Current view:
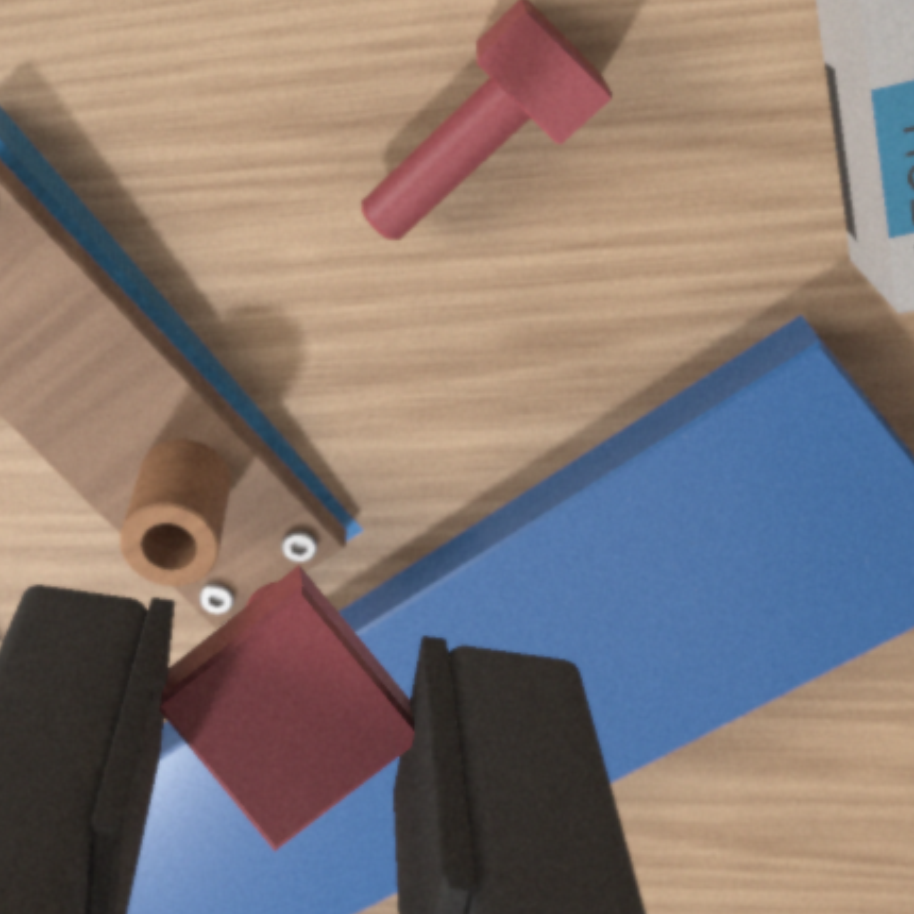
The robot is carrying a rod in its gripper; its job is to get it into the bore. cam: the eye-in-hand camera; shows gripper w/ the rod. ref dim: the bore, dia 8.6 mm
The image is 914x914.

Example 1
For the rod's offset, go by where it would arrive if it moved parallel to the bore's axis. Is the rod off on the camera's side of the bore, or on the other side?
the camera's side
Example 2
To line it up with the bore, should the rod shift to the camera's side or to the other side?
the other side
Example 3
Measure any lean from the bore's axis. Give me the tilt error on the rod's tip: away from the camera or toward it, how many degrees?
Away from the camera, 24°
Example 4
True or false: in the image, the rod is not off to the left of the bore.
True
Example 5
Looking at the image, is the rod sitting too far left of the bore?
No
